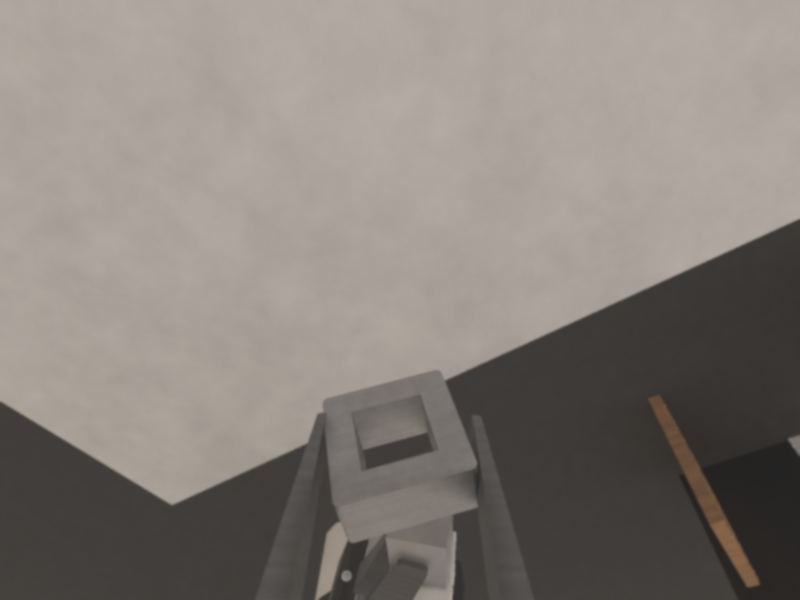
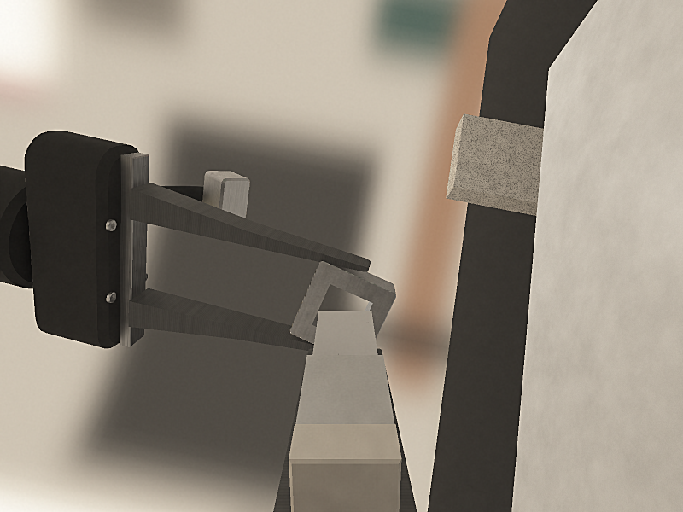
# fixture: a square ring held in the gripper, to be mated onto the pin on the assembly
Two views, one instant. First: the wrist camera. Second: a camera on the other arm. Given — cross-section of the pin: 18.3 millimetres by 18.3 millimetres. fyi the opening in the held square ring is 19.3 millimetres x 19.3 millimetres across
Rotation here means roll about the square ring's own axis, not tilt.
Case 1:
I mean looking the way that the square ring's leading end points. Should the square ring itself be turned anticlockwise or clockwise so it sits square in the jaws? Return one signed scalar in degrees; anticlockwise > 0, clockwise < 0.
-12
